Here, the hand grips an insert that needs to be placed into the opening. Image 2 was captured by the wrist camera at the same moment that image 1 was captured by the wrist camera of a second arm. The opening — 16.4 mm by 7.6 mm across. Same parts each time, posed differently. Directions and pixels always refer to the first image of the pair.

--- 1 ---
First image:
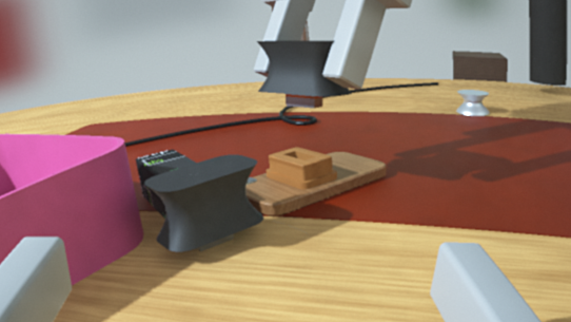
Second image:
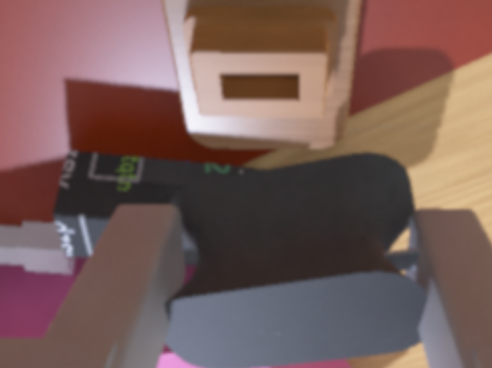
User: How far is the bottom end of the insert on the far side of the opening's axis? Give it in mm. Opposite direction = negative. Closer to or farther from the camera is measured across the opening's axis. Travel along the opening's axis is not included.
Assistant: -5.9
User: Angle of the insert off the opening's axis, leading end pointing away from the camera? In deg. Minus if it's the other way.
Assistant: -3
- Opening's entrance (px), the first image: (299, 155)
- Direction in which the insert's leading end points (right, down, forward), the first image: [0.04, 0.90, 0.43]
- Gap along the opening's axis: 25.3 mm

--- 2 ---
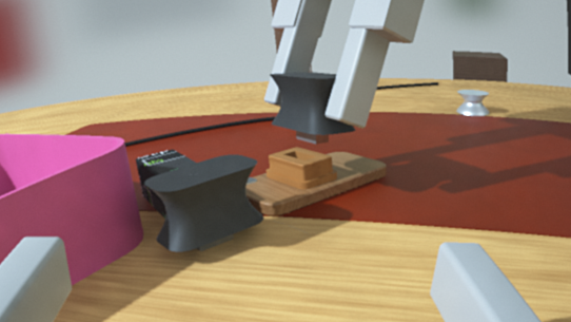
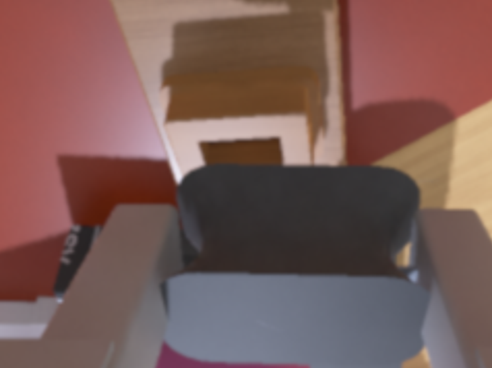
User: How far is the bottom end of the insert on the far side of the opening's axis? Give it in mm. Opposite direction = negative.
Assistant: -9.5
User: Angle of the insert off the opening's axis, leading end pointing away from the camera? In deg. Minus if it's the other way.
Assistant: -3
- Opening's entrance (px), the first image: (299, 155)
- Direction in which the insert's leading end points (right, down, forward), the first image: [0.05, 0.90, 0.43]
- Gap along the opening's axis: 9.6 mm

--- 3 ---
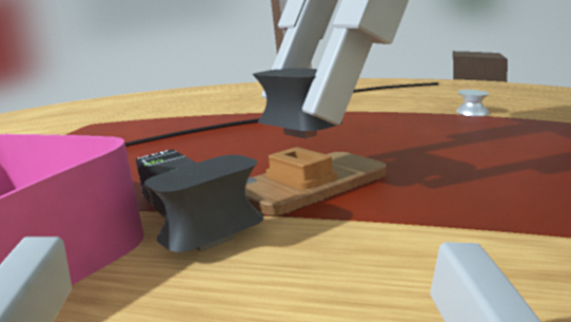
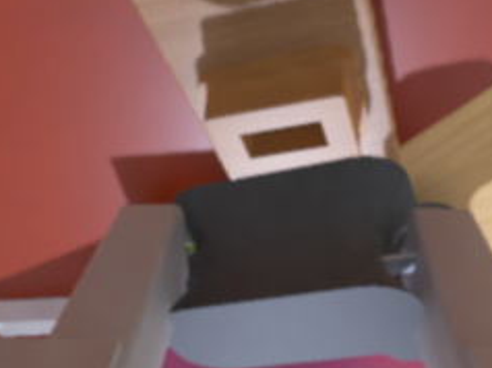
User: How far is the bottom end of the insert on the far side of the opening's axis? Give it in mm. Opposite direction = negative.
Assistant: -1.6
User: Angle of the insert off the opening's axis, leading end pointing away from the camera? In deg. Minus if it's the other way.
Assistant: 0
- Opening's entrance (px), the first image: (299, 155)
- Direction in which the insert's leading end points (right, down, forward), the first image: [0.12, 0.87, 0.47]
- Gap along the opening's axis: 10.6 mm

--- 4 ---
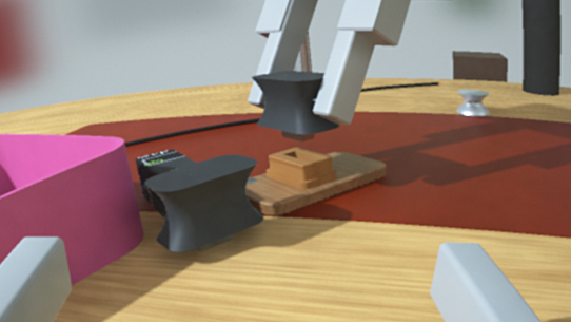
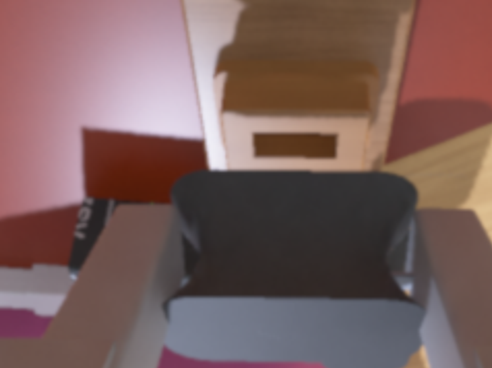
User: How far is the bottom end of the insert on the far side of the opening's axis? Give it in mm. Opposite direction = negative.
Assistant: 0.0
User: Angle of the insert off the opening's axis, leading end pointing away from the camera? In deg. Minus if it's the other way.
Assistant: 0
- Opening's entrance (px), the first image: (299, 155)
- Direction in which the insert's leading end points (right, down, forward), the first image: [0.12, 0.87, 0.47]
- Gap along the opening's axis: 8.9 mm
